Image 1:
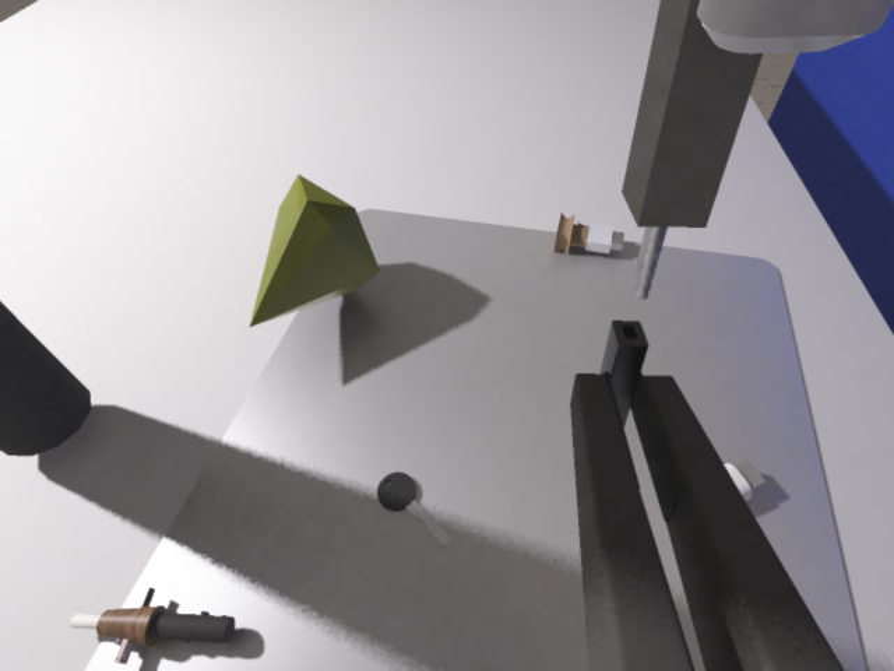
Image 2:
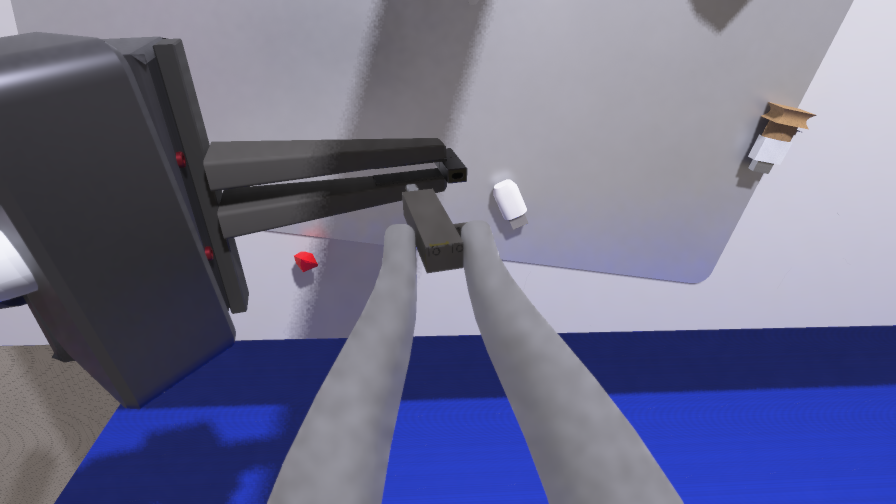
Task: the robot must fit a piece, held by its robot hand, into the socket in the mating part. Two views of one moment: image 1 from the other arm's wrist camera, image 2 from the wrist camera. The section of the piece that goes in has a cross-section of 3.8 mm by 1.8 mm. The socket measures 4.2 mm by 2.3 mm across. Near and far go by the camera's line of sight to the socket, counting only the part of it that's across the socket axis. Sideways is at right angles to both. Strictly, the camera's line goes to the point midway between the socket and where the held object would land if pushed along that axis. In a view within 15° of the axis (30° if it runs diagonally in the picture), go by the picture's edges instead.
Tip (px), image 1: [639, 291]
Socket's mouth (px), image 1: [630, 331]
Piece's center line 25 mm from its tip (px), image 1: [693, 86]
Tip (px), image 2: [410, 186]
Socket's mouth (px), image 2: [457, 176]
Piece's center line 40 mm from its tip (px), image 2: [440, 247]
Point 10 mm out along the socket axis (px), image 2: [464, 186]
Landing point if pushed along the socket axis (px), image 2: [398, 161]
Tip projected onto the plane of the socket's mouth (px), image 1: [607, 415]

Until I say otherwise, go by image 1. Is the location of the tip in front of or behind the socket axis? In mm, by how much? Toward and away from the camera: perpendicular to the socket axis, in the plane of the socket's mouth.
In front, 23.2 mm

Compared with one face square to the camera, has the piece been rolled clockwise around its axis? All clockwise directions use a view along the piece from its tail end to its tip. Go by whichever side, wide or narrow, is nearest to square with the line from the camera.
No

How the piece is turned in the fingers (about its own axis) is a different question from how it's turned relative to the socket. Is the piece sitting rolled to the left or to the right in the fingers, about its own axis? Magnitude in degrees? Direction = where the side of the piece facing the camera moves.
0°

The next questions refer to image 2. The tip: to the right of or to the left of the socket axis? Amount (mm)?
Left, 15.6 mm

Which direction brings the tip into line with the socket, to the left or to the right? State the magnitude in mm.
Right, 15.6 mm
